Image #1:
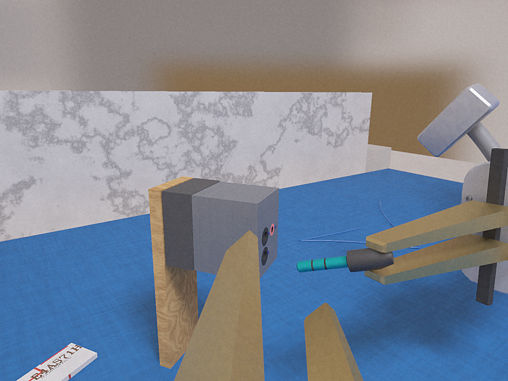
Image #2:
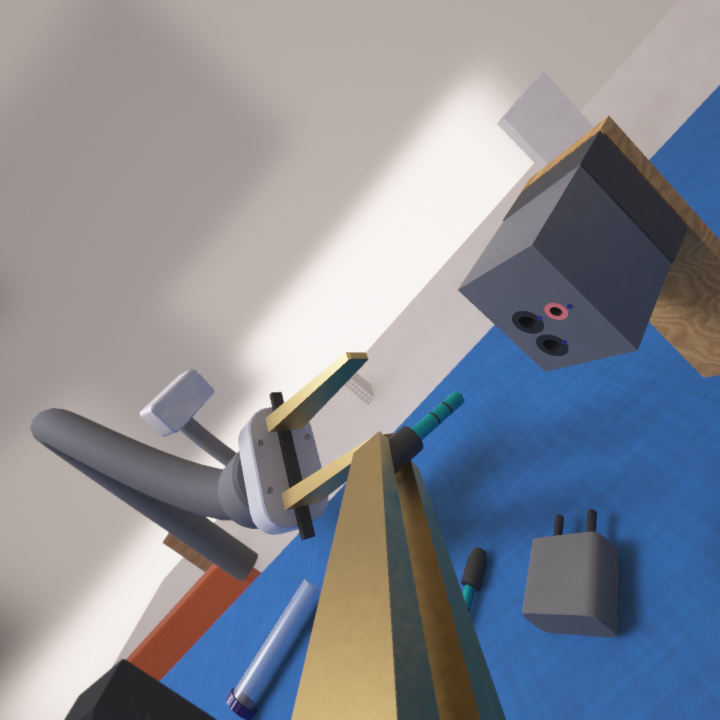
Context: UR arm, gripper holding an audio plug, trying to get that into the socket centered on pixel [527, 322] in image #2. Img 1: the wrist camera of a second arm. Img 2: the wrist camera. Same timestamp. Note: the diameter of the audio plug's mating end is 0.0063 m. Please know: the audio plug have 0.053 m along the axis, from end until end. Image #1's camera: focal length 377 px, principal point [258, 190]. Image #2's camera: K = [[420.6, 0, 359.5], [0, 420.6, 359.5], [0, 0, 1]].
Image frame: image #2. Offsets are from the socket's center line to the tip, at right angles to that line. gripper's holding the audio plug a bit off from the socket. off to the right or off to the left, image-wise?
to the left

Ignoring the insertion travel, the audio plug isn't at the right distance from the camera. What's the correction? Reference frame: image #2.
Bring it closer to the camera.

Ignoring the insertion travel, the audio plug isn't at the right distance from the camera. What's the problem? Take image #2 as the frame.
It's too far from the camera.

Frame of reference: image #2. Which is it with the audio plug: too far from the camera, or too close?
Too far from the camera, 26.1 mm.

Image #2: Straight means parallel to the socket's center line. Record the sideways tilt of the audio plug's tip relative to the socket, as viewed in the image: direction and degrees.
Right, 15°

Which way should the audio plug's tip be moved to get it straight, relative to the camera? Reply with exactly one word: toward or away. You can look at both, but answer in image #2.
toward

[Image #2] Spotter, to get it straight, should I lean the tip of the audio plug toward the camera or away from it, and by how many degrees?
Toward the camera, 9°
